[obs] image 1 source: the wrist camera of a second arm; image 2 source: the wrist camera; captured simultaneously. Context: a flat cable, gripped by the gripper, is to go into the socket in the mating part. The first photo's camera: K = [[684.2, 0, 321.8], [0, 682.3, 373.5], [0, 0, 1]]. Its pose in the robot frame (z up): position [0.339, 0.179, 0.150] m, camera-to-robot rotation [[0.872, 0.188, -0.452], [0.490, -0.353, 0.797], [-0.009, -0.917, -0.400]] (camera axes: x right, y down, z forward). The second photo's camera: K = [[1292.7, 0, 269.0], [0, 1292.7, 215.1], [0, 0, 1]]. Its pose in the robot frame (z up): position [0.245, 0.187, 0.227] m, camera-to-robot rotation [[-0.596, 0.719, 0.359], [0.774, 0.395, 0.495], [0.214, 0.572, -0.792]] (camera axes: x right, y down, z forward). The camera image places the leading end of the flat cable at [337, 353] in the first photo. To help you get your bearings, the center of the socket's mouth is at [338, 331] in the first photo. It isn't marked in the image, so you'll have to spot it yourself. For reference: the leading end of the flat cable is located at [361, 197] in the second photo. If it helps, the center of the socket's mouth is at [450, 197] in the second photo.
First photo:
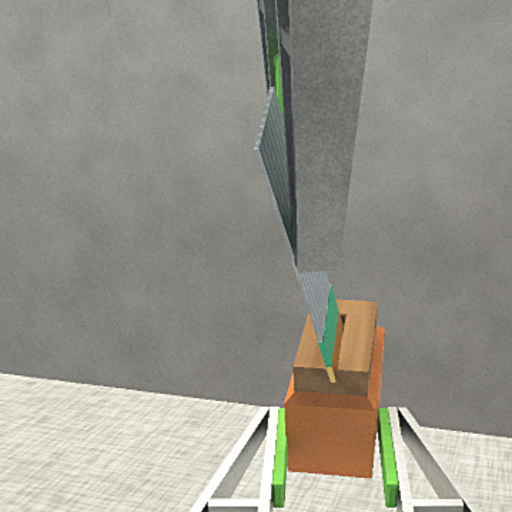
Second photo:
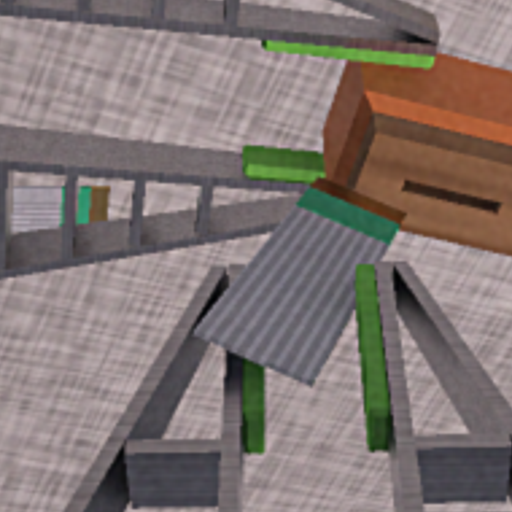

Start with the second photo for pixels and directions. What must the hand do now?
Swing the flat cable's rear end 13 degrees to the right and 17 degrees further from the camera, pivoting on its tip. Shift the flat cable 10.2 mm to the right and 4.0 mm further from the camera. Then guide it straight in.
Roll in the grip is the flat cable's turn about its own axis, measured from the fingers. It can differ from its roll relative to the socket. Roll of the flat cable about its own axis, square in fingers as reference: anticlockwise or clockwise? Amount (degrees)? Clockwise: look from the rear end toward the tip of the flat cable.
Clockwise, 20 degrees
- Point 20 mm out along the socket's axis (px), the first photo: [339, 224]
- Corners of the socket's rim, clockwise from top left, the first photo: [337, 314], [346, 314], [338, 350], [330, 350]
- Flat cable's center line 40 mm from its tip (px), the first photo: [272, 141]
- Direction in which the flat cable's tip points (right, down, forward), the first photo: [0.20, 0.57, 0.80]
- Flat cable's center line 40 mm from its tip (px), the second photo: [263, 342]
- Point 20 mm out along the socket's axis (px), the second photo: [472, 302]
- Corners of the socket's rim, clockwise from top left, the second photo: [405, 181], [499, 203], [494, 214], [401, 191]
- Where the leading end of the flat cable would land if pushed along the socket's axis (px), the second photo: [359, 183]
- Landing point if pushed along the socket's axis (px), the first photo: [336, 368]
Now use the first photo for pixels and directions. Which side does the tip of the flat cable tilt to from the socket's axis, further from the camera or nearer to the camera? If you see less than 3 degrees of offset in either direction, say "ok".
Further
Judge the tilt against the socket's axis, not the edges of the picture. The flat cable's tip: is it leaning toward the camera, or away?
away
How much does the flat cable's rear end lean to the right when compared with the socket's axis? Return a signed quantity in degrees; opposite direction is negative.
-11
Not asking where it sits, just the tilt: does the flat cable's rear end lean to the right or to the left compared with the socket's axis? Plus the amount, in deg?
Left, 11 degrees
